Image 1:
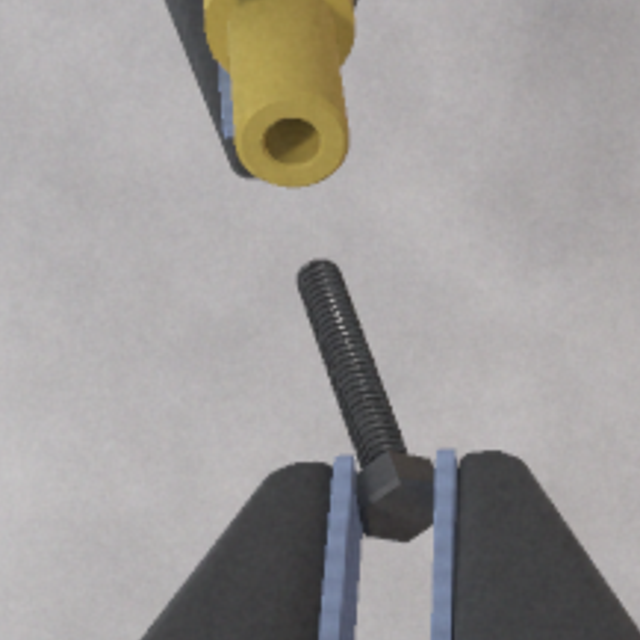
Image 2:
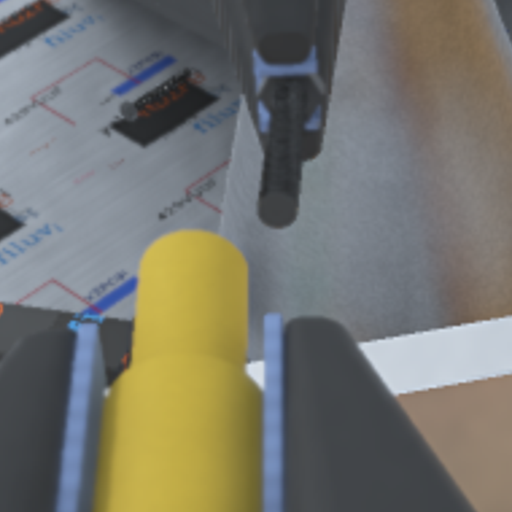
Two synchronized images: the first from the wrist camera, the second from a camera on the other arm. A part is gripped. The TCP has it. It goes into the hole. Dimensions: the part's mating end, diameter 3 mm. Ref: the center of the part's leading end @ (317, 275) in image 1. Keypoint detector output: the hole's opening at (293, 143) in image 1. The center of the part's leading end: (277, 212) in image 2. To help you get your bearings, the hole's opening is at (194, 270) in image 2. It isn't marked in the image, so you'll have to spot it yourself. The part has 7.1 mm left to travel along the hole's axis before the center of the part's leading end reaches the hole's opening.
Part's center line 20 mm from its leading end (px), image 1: (390, 477)
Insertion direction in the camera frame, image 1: [-0.24, -0.63, 0.73]
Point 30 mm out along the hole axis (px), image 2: (205, 48)
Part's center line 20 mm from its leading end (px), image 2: (290, 99)
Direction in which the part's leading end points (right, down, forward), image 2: [0.09, 0.53, -0.85]
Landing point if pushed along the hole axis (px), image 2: (277, 271)
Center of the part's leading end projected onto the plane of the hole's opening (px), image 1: (311, 214)
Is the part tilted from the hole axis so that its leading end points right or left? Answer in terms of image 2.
Left
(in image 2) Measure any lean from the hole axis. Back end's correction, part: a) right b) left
b
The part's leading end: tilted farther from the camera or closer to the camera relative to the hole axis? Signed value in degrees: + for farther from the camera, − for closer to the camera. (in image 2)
-8
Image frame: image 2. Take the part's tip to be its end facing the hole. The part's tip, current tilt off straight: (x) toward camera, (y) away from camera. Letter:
x
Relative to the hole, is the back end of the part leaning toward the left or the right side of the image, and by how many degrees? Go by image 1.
Toward the right side, 8 degrees
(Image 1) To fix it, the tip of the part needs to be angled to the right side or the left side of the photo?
It needs to be angled to the right side.
